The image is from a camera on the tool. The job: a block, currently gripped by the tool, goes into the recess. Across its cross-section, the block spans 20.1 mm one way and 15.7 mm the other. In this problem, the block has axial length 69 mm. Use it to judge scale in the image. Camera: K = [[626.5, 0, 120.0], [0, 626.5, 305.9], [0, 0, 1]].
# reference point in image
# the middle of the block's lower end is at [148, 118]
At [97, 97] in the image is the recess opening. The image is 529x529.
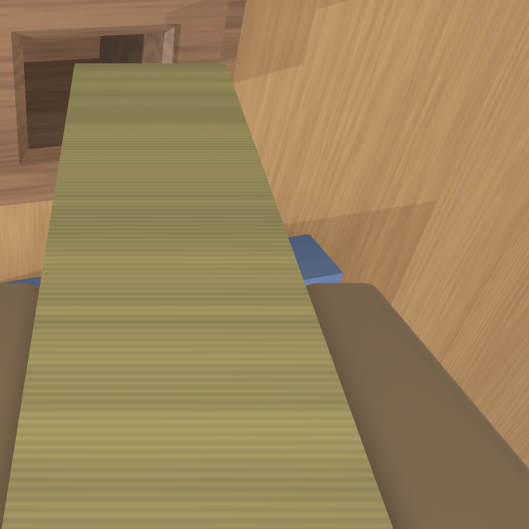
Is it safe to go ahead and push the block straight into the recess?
Not yet. Tilt the block's tail end 16° to the right and 2° toward the bottom of the picture, pivoting on its tip. Twist it 3° clockwise, as seen from its tail end. Move the block 5.0 mm to the left. Then guide it straight in.
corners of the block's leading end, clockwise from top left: [78, 65], [221, 65], [211, 165], [82, 165]
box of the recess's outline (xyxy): [24, 36, 168, 154]
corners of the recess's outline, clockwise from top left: [24, 44], [168, 36], [158, 142], [30, 154]
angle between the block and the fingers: 8°
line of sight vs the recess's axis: 28°
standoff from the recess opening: 9.6 mm
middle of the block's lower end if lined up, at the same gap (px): [114, 125]
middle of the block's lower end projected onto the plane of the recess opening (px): [128, 91]
